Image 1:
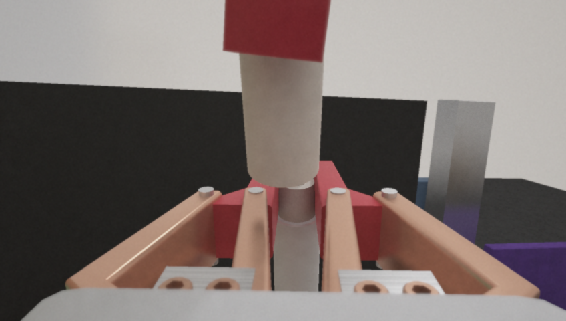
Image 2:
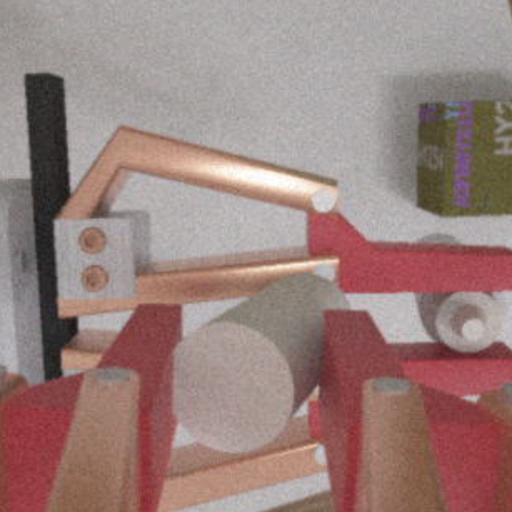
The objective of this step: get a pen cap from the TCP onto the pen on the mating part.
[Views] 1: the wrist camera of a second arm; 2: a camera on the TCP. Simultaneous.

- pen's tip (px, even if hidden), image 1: [296, 159]
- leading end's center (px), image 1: [283, 167]
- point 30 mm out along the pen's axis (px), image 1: [297, 78]
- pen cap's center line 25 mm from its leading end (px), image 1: [282, 80]
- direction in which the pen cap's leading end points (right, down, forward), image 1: [0.01, 0.86, 0.51]
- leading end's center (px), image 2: [305, 321]
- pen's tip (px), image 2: [473, 330]
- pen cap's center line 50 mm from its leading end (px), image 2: [229, 387]
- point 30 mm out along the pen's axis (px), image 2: [492, 365]
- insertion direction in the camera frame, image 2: [0.18, -0.19, 0.97]
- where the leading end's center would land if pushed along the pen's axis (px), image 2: [309, 311]
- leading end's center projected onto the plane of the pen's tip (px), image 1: [283, 202]
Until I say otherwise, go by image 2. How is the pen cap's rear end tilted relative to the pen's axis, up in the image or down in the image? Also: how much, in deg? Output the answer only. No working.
down, 0.6°
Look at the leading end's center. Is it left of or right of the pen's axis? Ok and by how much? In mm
left, 33.9 mm
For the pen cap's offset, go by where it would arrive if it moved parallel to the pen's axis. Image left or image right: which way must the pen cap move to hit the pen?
Image right
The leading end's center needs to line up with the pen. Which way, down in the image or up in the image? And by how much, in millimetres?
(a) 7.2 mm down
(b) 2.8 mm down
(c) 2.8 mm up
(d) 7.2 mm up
b
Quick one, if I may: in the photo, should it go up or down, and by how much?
Down, 2.8 mm
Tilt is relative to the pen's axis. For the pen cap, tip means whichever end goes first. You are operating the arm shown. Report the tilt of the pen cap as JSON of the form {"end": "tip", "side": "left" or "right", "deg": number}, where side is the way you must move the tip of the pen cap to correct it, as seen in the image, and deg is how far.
{"end": "tip", "side": "left", "deg": 8.5}
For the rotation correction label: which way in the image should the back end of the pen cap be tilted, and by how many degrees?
Right, 8.5°
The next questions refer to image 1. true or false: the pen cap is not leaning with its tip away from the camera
false
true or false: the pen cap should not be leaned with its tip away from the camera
true
